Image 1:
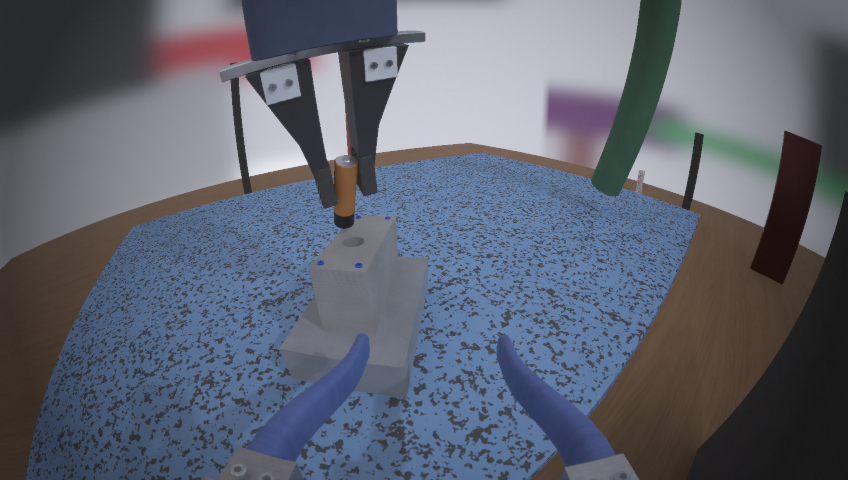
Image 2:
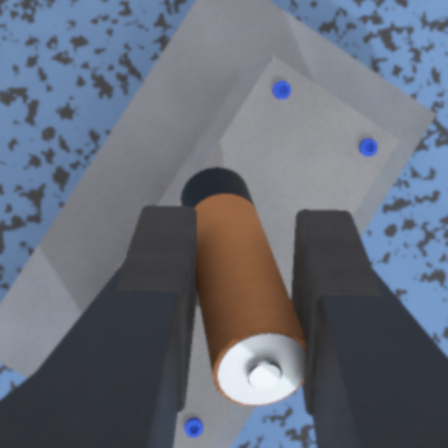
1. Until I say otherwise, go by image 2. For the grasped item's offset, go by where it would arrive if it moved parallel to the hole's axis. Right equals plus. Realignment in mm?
1.2 mm
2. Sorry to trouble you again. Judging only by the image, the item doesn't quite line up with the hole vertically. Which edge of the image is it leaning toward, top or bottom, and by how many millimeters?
Top, 18.5 mm
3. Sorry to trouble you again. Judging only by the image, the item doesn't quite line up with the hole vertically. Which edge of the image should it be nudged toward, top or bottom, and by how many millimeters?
Bottom, 18.5 mm
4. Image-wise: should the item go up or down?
Down
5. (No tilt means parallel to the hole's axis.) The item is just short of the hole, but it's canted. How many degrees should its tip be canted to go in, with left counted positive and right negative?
-2.0°
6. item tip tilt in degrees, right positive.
-2.0
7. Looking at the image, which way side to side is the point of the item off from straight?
Left
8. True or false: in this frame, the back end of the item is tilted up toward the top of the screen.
False
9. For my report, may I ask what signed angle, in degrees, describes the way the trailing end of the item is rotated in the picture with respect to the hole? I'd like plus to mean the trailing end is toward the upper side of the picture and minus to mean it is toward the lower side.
-23.1°
